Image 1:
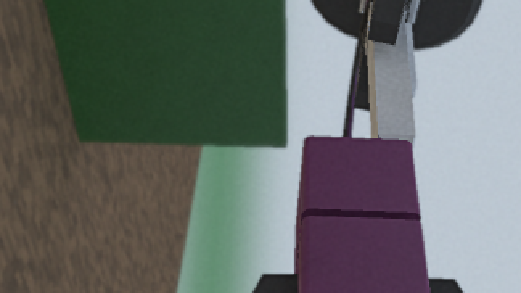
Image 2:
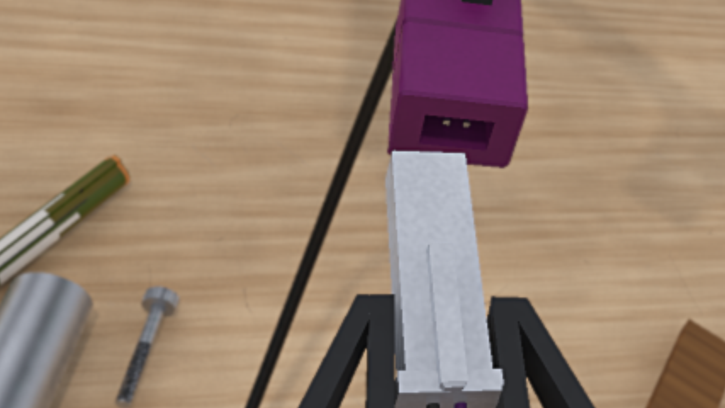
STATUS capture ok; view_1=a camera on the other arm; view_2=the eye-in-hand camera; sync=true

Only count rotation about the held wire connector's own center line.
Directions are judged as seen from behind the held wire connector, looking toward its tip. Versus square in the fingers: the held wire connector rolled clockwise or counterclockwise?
Clockwise
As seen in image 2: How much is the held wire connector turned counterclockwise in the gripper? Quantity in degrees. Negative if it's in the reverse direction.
-4
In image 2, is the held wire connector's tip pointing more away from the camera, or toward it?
Away
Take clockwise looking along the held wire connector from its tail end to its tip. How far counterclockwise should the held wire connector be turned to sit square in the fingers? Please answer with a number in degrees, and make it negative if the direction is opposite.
+4
